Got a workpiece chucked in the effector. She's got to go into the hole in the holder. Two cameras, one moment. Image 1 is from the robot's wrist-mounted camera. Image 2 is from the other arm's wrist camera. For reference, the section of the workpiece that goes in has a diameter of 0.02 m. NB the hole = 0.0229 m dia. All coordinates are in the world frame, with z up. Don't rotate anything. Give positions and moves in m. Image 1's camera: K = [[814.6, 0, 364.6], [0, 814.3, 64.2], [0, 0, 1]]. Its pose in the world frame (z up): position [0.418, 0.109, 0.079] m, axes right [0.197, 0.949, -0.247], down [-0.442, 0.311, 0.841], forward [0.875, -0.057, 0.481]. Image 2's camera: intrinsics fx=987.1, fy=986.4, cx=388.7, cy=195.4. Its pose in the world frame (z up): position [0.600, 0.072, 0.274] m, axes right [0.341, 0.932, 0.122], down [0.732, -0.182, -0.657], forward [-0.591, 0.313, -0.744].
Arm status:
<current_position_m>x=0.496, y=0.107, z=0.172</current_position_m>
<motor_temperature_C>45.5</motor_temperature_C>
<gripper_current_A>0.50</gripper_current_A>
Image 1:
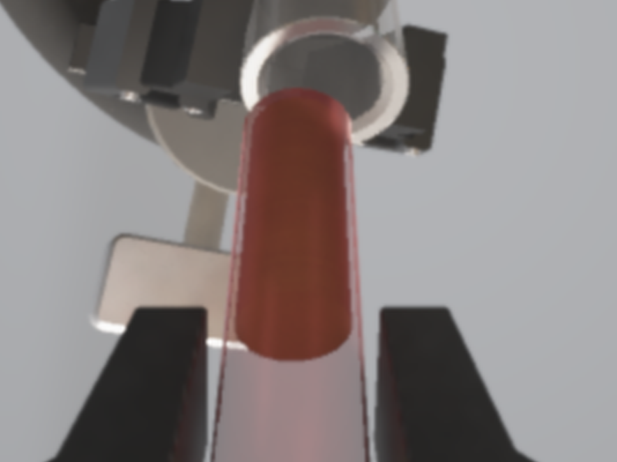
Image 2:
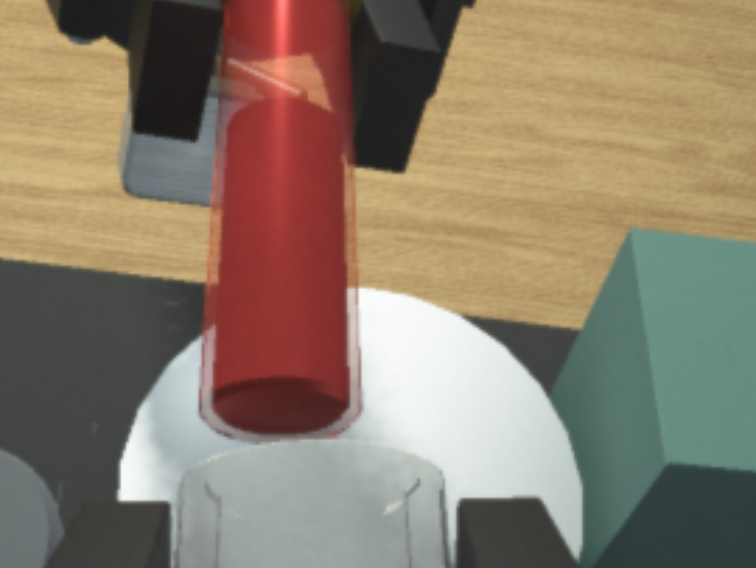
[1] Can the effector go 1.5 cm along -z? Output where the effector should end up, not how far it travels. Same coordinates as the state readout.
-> x=0.496, y=0.107, z=0.157

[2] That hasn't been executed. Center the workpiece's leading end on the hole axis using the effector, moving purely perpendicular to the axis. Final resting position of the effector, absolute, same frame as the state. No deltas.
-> x=0.497, y=0.111, z=0.167

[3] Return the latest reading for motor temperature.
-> 45.5 C
